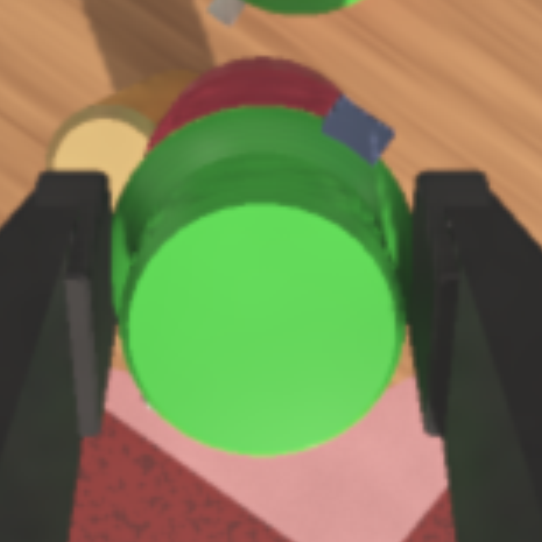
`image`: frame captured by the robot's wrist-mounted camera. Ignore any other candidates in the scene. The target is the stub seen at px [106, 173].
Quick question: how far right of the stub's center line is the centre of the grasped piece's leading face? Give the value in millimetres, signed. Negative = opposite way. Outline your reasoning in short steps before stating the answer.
Leading end at [262, 162], stub at [106, 173]
Gap along the axis ≈ 3.1 mm
Pushed straight on, it lands at [265, 159]
Its miss has a component of 159.0 px right
Scale that way ≈ 6.55 px/mm
Offset = 159.0 / 6.55 = 24.3 mm
Answer: 24.3

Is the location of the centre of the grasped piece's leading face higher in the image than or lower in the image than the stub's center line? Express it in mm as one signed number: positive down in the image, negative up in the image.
-2.7

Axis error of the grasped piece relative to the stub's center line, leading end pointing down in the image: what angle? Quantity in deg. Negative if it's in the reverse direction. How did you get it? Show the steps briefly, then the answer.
Leading end at [262, 162]
50 mm back along its center line: [262, 275]
If it were straight, that would be at [196, 240]
The difference has a component of 34.3 px down in the image
At about 8.84 px/mm, that's 34.3 / 8.84 = 3.9 mm
Its rear end leans asin(3.9 / 50) = 4° that way, so its leading end points up in the image
Answer: -4

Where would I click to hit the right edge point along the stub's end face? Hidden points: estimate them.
[159, 174]

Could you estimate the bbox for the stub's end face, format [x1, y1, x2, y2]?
[54, 119, 159, 226]

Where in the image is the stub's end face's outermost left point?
[53, 171]

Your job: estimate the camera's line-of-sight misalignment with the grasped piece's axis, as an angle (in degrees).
14

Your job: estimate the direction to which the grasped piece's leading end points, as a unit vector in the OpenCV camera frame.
[0.00, -0.30, 0.95]

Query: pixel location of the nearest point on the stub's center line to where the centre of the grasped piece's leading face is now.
[101, 176]
